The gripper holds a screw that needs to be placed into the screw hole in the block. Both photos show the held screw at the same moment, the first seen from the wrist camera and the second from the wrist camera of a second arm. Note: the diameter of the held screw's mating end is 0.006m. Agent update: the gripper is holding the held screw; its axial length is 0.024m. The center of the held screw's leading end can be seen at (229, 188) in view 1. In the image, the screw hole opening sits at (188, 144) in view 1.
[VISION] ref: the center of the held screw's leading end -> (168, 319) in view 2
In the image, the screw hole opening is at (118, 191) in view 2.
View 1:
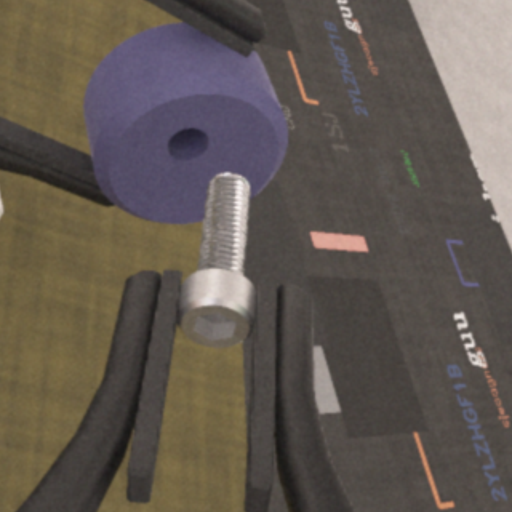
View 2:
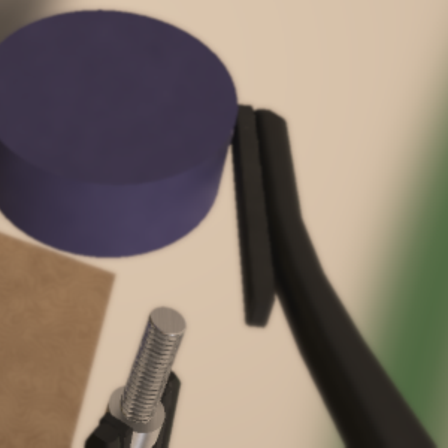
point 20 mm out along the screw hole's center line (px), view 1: (214, 233)
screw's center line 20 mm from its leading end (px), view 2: (135, 411)
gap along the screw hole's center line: 22 mm
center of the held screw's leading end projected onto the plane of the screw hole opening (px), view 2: (187, 228)
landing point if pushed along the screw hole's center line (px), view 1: (197, 90)

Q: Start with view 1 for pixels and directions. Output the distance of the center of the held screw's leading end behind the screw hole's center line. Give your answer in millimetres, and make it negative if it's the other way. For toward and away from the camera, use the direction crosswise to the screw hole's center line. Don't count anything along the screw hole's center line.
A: -10

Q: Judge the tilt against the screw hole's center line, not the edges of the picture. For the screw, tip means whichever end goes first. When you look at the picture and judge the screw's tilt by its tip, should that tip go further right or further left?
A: The tip should go further left.

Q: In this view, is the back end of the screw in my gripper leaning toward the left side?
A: Yes

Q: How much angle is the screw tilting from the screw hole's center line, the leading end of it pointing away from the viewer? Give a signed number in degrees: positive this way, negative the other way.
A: +6

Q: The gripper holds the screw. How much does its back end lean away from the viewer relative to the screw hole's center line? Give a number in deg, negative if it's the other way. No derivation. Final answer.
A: -6

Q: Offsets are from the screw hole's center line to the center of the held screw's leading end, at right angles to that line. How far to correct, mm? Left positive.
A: 4 mm

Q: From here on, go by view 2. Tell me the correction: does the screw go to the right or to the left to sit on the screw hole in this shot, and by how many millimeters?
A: To the left, 10 millimeters
